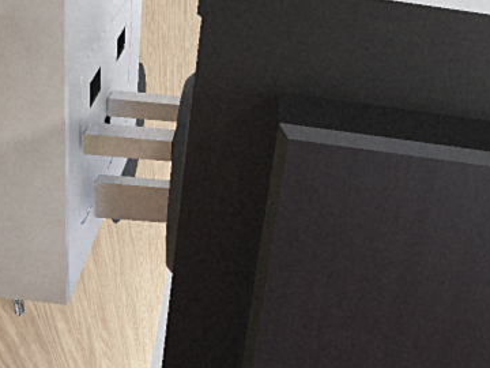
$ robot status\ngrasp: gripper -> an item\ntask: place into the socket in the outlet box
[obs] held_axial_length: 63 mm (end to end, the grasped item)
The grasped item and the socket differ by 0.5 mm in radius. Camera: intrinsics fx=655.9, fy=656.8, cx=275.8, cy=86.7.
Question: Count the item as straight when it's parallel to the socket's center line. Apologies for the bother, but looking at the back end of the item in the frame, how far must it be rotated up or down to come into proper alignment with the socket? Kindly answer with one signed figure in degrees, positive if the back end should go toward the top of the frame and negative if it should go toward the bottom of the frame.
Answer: -2°

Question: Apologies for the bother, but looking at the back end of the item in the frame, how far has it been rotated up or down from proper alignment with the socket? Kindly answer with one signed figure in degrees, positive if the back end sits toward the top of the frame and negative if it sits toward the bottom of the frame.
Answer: +2°

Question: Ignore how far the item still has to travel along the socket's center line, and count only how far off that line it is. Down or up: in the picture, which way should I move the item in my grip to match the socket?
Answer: up

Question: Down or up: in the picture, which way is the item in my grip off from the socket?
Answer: down

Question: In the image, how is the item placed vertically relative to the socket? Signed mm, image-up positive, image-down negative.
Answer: -13 mm

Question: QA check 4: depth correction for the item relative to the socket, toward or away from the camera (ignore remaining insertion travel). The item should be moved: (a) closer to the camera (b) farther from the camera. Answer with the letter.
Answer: b

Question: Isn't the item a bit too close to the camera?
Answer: Yes

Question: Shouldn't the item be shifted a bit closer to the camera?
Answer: No
